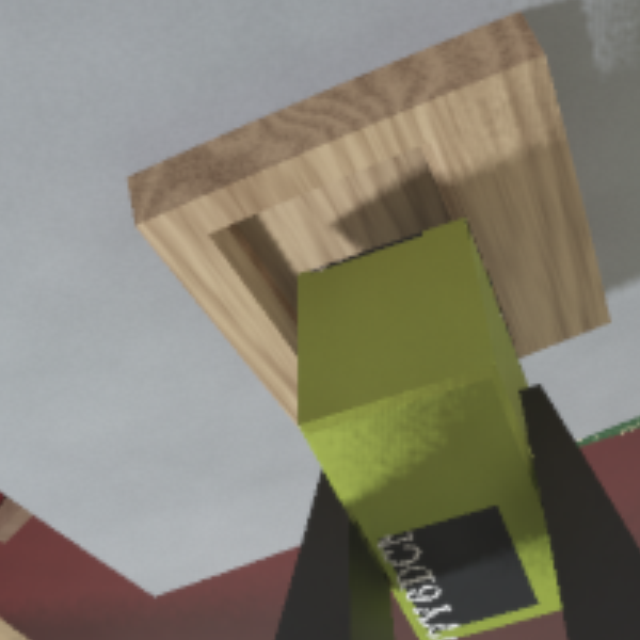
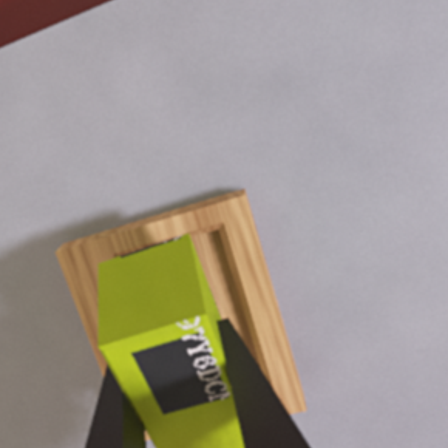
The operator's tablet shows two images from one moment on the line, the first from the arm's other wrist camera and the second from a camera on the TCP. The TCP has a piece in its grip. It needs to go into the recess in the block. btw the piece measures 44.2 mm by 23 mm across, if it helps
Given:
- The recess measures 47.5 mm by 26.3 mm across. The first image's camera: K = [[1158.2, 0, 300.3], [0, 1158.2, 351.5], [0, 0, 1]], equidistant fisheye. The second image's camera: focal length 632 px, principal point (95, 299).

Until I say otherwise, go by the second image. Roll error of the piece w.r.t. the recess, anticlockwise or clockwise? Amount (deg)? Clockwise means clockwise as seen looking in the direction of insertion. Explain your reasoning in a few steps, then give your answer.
Across its leading end, its midline runs from (133, 323) to (211, 299)
Matched to the recess, that would run from (133, 323) to (211, 300)
So it's rolled about 1° anticlockwise
Answer: Anticlockwise, 1°

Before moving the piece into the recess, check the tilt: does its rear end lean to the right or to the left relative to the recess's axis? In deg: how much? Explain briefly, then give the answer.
Leading end at (171, 312)
30 mm back along its center line: (184, 398)
If it were straight, that would be at (156, 364)
The difference has a component of 35.0 px to the right
At about 4.61 px/mm, that's 35.0 / 4.61 = 7.6 mm
Its rear end leans asin(7.6 / 30) = 15° that way, so its leading end points to the left
Answer: Right, 15°

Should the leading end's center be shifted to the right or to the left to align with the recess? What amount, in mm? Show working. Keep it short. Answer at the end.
Leading end at (171, 312), recess at (195, 325)
Gap along the axis ≈ 8.4 mm
Pushed straight in, it lands at (174, 300)
Its miss has a component of 26.2 px to the left
Scale that way ≈ 3.71 px/mm
Offset = 26.2 / 3.71 = 7.1 mm
Answer: Right, 7.1 mm

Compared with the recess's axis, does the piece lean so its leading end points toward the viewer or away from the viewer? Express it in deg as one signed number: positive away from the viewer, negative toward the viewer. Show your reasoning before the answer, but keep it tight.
Leading end at (171, 312)
30 mm back along its center line: (184, 398)
If it were straight, that would be at (156, 364)
The difference has a component of 30.2 px away from the viewer
At about 4.0 px/mm, that's 30.2 / 4.0 = 7.6 mm
Its rear end leans asin(7.6 / 30) = 15° that way, so its leading end points toward the viewer
Answer: -15

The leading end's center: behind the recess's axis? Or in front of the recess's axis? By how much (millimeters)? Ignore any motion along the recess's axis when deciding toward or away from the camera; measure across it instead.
In front, 5.8 mm

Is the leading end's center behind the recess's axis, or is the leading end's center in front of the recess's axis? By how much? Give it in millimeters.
In front, 5.8 mm
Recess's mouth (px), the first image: (380, 294)
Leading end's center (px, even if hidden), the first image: (434, 363)
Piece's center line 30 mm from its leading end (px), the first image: (455, 519)
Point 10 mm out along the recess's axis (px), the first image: (399, 352)
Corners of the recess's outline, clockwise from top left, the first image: (228, 237), (424, 155), (501, 341), (345, 403)
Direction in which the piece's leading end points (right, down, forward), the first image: [0.00, -0.62, 0.78]
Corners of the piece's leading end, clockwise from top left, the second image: (102, 263), (185, 234), (232, 355), (159, 376)
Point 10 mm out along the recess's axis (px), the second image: (192, 340)
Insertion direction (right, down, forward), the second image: [0.22, -0.36, 0.91]
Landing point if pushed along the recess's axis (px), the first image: (417, 316)

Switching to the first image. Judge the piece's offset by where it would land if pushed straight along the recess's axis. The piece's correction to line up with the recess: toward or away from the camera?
Toward

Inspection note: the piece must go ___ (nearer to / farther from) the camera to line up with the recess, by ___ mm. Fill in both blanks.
Nearer to, 8.2 mm
